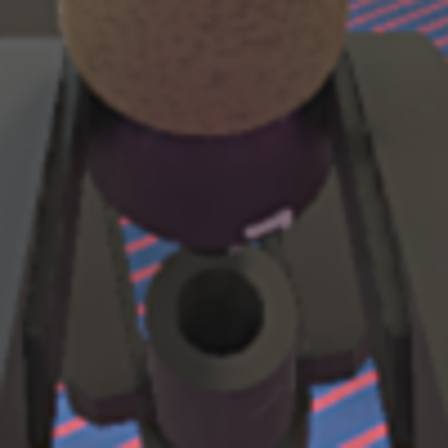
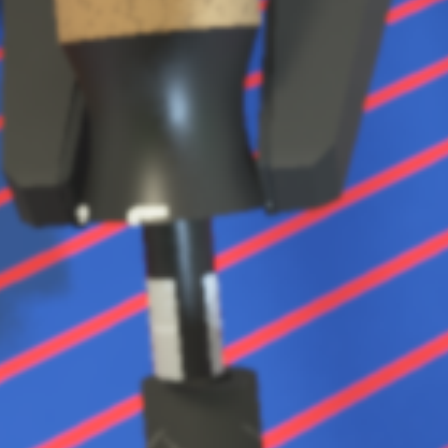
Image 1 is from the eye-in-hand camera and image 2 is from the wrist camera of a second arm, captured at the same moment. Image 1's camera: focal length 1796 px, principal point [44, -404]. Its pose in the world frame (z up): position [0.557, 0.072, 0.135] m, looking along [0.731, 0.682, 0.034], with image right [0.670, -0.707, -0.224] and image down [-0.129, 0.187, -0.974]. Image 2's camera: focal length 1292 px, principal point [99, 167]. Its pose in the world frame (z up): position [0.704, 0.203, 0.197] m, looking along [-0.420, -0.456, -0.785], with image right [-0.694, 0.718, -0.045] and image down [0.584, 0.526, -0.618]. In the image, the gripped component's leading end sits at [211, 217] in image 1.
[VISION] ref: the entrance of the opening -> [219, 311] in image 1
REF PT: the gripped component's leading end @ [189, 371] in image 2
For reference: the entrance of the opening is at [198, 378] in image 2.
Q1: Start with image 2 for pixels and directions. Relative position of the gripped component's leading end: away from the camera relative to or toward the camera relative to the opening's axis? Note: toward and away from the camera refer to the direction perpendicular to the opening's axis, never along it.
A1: toward
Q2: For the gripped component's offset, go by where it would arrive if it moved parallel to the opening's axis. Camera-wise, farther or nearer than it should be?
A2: Nearer
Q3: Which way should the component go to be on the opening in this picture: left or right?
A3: right
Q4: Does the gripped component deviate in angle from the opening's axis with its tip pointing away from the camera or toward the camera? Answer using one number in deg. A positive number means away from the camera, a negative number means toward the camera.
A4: 0.0
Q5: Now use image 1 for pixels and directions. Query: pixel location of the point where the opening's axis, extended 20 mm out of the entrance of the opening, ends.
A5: [215, 189]
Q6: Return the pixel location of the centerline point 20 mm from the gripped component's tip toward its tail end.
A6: [206, 87]
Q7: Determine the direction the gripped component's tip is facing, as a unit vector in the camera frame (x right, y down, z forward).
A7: [0.08, 0.69, 0.72]
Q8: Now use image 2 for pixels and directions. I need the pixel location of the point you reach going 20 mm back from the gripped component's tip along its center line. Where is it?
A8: [170, 155]
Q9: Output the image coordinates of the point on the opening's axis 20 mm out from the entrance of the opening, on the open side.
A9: [180, 173]
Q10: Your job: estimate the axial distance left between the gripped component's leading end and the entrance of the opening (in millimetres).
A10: 2 mm
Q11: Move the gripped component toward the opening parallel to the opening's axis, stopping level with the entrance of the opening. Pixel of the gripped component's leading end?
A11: [191, 394]
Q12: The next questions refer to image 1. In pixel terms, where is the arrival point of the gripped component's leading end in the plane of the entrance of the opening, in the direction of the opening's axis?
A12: [211, 229]
